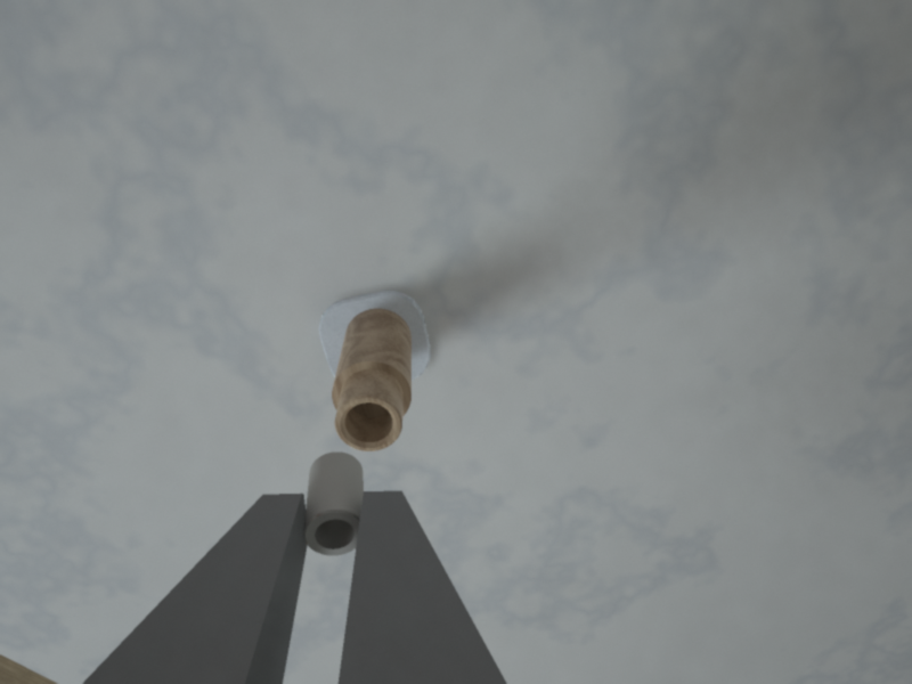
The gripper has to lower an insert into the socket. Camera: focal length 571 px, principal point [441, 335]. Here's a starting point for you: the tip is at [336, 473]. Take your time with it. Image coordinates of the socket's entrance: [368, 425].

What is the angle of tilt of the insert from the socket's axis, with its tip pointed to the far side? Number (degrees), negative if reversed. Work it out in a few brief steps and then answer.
If it were straight, the insert would be seen about 40° from end-on
It's seen about 38° from end-on
Its rear end leans 40 - 38 = 2° to the near side, so its tip points to the far side
Answer: 2

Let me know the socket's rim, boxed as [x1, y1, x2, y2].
[344, 404, 392, 444]

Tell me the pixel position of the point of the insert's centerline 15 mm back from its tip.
[334, 530]

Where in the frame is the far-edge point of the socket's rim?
[365, 444]

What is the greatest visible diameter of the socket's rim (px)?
49 px

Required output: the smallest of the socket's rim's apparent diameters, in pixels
40 px

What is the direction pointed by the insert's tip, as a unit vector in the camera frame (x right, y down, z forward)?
[-0.15, -0.42, 0.90]

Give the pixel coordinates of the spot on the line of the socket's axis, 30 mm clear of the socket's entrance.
[357, 527]

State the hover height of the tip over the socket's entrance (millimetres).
16.4 mm

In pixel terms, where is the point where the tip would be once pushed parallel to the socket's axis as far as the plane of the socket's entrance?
[345, 423]

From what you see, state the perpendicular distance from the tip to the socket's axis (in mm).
5.0 mm
